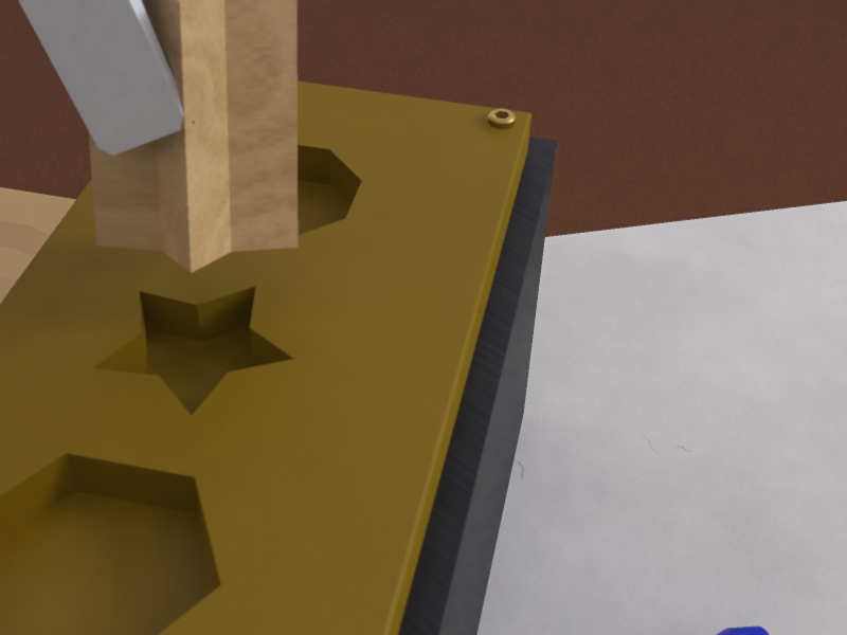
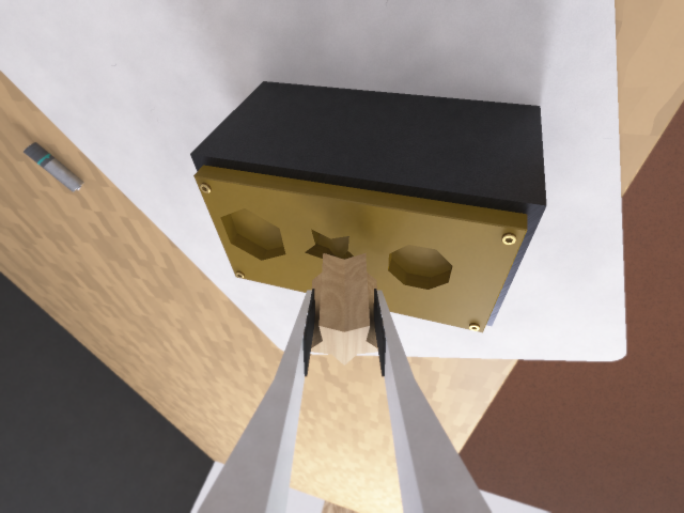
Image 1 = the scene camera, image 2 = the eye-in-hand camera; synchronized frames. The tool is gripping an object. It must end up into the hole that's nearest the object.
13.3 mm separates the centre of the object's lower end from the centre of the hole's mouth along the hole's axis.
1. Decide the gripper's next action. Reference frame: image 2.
Swing the object's tail end 15 degrees left and 9 degrees away from the camera, pivoting on its leading end. Twist it 2 degrees counterclockwise, as seen from its tail end. Shift the object 9.8 mm left and 5.0 mm away from the camera. Then push it straight in.
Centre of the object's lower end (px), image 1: (200, 235)
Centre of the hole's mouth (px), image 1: (195, 341)
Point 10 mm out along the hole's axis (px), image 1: (189, 294)
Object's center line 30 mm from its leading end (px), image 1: (193, 49)
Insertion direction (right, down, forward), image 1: [-0.03, 0.75, 0.66]
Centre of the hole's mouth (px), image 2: (331, 251)
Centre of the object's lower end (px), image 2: (344, 272)
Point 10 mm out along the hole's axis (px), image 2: (325, 265)
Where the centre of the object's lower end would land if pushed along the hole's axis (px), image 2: (352, 253)
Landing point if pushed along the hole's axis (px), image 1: (207, 298)
